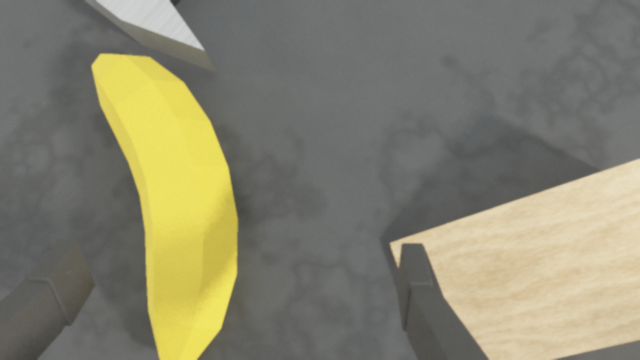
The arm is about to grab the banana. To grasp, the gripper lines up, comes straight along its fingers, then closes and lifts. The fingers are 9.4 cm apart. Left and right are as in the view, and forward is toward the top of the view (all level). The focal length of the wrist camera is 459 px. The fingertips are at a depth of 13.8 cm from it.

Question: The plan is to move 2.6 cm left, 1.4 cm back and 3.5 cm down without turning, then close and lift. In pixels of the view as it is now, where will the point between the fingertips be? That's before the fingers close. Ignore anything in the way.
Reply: [188, 303]

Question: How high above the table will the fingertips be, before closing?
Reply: 1.0 cm

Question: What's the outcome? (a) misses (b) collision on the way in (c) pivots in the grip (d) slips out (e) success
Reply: e

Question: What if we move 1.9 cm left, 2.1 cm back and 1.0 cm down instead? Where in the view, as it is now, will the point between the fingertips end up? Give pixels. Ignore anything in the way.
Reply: [186, 333]

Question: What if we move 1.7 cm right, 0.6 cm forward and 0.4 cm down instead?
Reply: [299, 243]

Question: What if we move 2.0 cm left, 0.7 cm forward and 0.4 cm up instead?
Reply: [171, 241]

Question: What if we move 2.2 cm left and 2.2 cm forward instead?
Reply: [172, 192]

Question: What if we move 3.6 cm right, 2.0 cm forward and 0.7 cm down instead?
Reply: [358, 202]

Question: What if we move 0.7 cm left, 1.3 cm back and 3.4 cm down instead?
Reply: [238, 302]
